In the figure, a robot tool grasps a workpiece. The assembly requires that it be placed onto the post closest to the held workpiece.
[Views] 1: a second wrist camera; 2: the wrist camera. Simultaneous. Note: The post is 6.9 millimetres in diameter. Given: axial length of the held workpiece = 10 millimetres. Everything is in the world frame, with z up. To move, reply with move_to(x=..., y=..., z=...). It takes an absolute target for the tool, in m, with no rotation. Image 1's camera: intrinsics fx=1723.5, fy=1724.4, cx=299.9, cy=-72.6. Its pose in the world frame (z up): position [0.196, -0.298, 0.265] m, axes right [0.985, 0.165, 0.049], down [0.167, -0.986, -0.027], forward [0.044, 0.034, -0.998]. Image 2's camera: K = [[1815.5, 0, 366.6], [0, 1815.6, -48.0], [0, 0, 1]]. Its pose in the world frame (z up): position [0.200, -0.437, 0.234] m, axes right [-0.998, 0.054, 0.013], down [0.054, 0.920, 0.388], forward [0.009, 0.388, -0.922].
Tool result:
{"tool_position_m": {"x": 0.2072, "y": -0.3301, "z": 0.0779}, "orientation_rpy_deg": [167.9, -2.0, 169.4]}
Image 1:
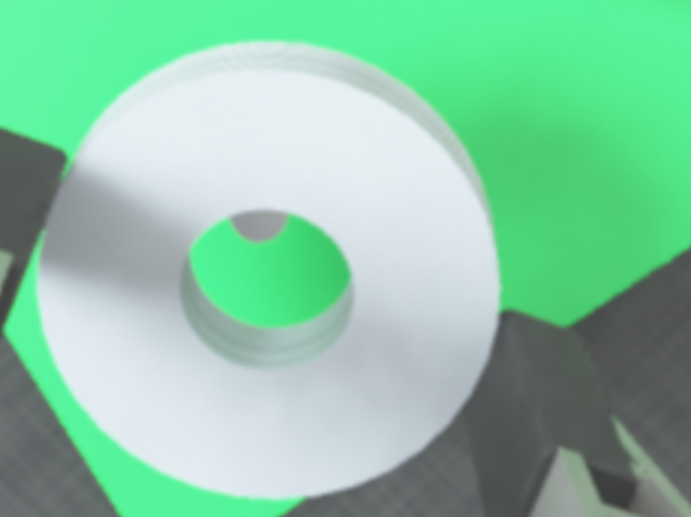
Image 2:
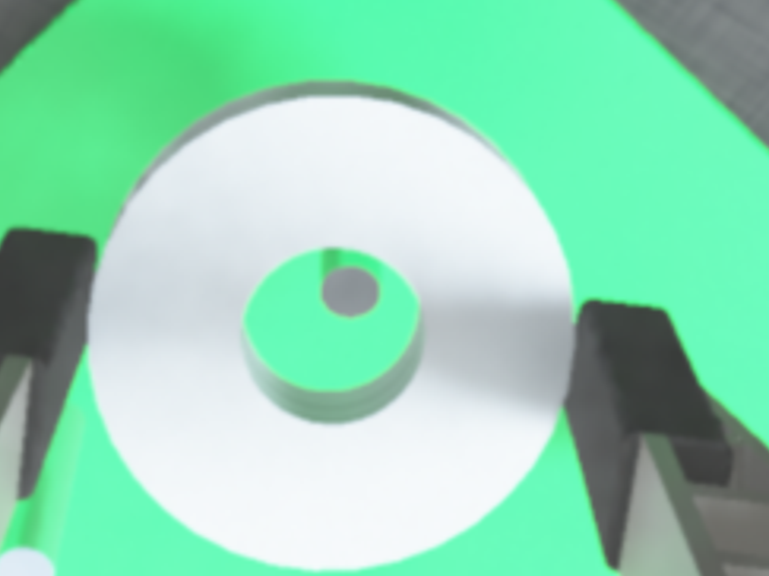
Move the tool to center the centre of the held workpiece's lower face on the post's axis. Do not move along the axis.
move_to(x=0.2052, y=-0.3271, z=0.0779)
